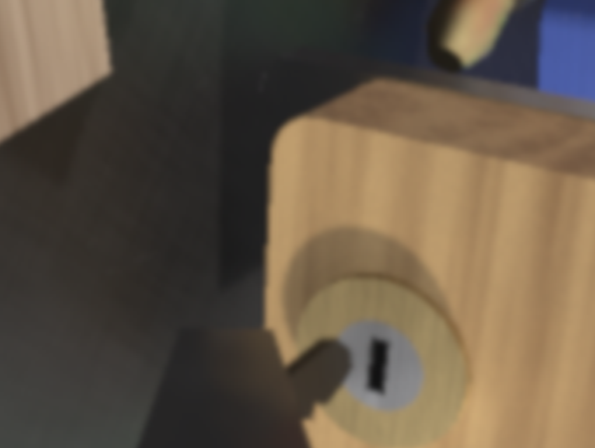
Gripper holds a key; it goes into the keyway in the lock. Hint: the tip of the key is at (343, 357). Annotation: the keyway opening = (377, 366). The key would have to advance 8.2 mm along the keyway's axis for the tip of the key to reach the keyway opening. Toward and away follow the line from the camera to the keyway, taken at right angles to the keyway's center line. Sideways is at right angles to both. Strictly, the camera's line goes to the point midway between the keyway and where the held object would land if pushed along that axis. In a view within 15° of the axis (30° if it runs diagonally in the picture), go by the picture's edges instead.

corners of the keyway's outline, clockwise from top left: (370, 336), (390, 342), (384, 395), (366, 389)
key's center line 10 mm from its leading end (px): (308, 386)
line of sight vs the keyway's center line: 38 deg
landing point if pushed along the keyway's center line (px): (370, 334)

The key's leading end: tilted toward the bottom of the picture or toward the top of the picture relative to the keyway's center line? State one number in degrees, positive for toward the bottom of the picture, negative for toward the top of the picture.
0

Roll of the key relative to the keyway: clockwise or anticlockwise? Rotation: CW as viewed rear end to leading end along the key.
anticlockwise
